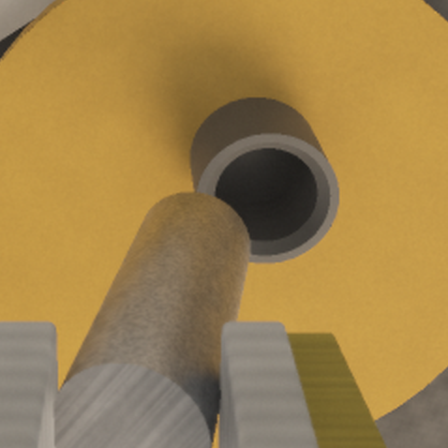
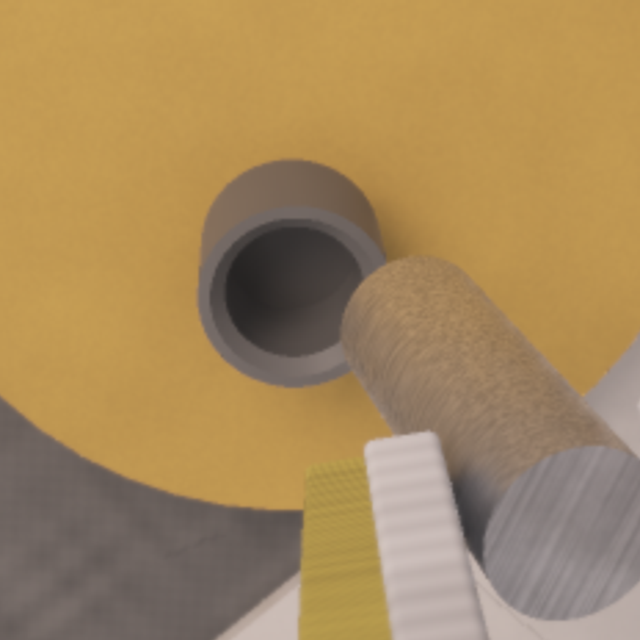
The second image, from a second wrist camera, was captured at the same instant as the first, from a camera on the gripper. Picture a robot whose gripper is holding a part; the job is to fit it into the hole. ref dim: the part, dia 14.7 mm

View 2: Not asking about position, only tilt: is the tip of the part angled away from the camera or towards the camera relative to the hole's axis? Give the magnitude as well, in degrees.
Towards, 2°
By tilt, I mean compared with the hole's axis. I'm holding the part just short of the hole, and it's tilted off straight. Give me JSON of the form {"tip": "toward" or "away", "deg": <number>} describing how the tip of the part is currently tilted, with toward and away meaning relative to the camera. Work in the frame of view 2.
{"tip": "toward", "deg": 2}
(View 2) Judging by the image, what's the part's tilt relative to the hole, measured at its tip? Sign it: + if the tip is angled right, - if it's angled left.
-13°
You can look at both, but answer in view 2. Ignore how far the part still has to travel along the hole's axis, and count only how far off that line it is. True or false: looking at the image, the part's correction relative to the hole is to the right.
False
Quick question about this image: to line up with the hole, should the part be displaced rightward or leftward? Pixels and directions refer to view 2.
It should be displaced leftward.
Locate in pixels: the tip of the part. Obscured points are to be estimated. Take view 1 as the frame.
(194, 243)
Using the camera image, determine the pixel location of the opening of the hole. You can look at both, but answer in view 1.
(267, 200)
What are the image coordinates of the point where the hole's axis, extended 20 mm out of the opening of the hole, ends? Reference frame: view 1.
(291, 275)
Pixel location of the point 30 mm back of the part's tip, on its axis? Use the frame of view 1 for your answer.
(146, 385)
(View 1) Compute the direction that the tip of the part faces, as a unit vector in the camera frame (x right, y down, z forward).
[0.22, -0.24, 0.95]
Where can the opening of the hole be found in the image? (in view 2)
(295, 298)
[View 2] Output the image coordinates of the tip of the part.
(412, 326)
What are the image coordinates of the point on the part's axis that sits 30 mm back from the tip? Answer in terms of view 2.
(536, 484)
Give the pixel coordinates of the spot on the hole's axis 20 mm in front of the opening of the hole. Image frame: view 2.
(302, 386)
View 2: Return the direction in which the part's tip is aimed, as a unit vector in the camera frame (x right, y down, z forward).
[-0.22, -0.27, 0.94]
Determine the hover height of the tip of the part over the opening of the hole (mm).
12 mm
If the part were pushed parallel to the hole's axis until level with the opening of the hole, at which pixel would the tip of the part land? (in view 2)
(400, 277)
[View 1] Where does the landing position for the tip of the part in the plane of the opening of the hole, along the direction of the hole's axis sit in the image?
(189, 202)
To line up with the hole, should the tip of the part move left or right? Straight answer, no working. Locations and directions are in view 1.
Right
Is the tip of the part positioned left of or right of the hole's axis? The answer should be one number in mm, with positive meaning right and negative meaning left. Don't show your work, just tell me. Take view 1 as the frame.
-11
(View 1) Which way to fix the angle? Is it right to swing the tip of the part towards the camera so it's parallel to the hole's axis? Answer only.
Yes
